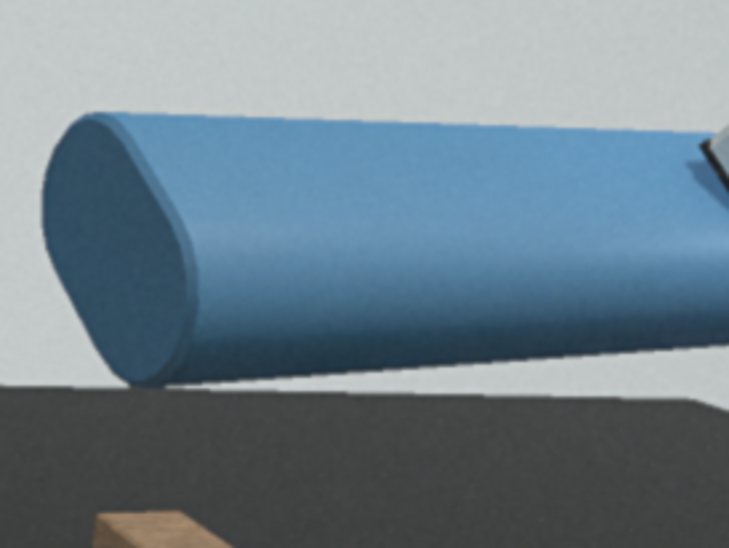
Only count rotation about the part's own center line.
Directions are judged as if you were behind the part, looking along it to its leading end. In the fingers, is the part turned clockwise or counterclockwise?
Clockwise
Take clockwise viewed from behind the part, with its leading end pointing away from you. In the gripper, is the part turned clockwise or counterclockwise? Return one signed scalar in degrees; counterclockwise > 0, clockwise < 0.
-13
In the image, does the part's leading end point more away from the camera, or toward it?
Toward
